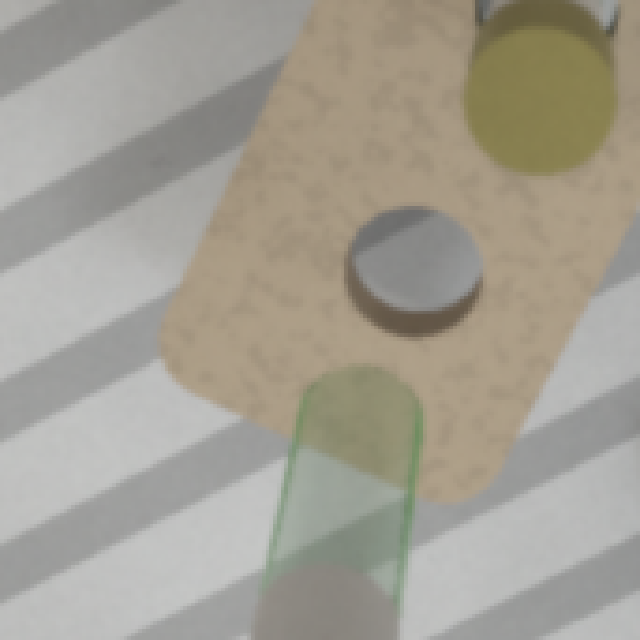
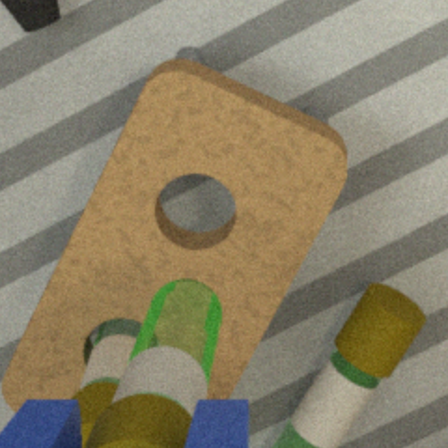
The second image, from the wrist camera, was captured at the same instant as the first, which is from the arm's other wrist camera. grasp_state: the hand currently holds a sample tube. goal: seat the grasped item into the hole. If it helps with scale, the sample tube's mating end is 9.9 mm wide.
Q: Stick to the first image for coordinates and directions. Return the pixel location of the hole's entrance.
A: (413, 272)
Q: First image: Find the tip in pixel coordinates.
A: (362, 414)
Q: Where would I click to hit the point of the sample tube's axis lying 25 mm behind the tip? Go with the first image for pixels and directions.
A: (331, 598)
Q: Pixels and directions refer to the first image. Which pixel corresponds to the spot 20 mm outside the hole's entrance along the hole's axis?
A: (397, 349)
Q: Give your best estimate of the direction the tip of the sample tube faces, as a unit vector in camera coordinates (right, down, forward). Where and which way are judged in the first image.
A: [0.00, -0.41, 0.91]
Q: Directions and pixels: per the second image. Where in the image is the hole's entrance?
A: (195, 212)
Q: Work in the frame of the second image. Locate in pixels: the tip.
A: (186, 312)
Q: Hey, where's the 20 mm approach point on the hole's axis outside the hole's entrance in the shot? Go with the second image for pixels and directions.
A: (184, 263)
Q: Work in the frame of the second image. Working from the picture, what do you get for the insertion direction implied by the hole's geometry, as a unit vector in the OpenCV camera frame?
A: [0.00, -0.28, 0.96]
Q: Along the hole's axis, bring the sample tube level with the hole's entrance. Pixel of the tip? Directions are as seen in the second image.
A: (205, 214)
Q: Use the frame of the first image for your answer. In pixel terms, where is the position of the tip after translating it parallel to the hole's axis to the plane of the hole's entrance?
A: (396, 268)
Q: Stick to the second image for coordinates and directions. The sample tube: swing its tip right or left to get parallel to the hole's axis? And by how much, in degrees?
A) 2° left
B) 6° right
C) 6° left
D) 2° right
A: A
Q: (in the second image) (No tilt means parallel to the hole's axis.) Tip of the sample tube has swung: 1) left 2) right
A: 2
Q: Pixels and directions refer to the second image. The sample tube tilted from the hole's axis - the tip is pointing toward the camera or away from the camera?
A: away
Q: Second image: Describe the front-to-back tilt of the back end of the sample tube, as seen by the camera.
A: Leaning toward the camera
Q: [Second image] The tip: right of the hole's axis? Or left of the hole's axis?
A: right
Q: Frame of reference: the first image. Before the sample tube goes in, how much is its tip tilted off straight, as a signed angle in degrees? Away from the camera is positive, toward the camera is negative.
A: -8°
